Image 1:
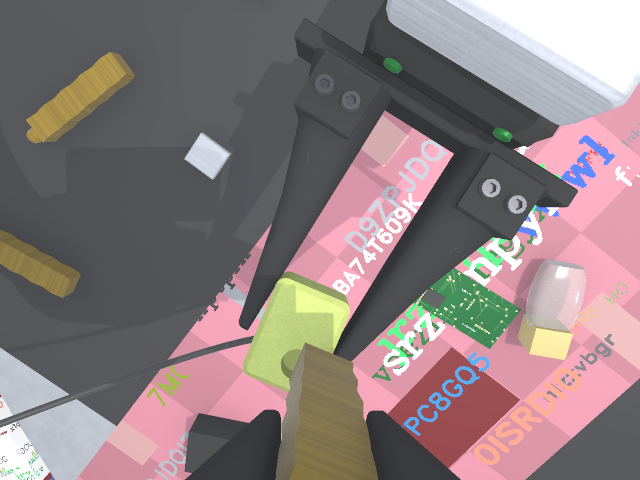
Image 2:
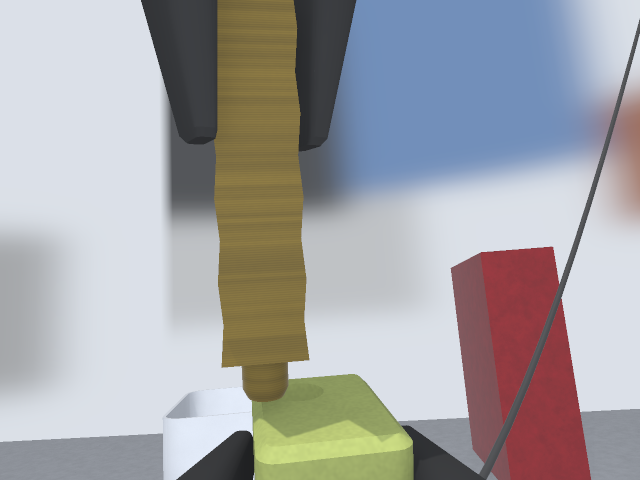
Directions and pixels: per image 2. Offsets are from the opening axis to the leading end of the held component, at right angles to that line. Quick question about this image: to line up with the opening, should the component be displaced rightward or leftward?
It should be displaced rightward.

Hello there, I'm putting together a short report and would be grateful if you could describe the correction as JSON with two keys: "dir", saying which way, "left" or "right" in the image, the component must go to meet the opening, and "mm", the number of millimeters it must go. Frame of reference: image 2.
{"dir": "right", "mm": 6}

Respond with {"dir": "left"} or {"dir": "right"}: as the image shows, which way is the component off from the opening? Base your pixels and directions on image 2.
{"dir": "left"}

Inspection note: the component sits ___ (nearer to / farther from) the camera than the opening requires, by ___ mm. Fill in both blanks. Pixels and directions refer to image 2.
Nearer to, 4 mm
